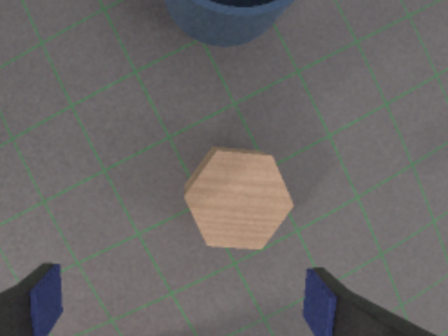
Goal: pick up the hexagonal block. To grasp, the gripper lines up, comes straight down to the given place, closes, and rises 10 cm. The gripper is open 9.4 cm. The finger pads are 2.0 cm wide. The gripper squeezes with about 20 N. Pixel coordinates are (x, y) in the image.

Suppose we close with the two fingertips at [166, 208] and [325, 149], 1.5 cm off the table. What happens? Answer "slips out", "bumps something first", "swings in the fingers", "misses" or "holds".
holds
